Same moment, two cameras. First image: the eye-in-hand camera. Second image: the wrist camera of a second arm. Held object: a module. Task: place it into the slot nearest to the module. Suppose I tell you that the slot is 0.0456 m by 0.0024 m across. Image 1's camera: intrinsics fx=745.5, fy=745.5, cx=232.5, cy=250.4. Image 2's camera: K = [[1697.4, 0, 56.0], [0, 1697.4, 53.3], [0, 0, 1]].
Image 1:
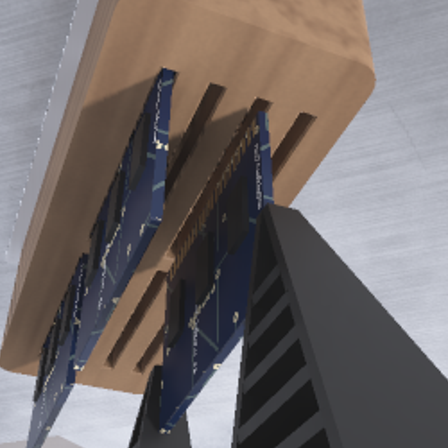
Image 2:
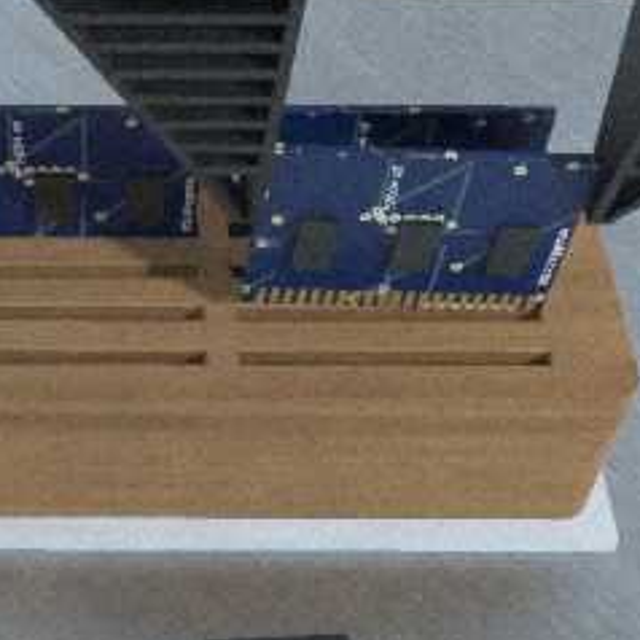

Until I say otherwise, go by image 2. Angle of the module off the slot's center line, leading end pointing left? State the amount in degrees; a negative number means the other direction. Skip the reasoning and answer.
2
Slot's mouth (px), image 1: (211, 190)
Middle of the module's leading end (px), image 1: (211, 201)
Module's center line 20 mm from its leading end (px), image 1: (211, 293)
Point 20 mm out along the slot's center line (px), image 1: (208, 282)
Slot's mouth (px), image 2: (387, 312)
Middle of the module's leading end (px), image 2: (389, 303)
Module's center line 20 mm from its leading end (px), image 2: (415, 219)
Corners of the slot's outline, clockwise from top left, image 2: (235, 305), (538, 306), (541, 319), (236, 318)
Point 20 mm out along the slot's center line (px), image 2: (407, 230)
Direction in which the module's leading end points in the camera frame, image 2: [-0.04, 0.69, 0.72]
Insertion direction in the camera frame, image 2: [0.00, 0.69, 0.72]
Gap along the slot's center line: 2.7 mm
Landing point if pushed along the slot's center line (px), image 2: (387, 313)
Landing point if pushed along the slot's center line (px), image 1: (211, 190)

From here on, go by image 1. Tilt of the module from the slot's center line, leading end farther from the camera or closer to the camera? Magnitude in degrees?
2° farther

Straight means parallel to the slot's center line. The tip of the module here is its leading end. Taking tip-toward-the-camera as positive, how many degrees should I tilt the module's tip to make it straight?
2 degrees
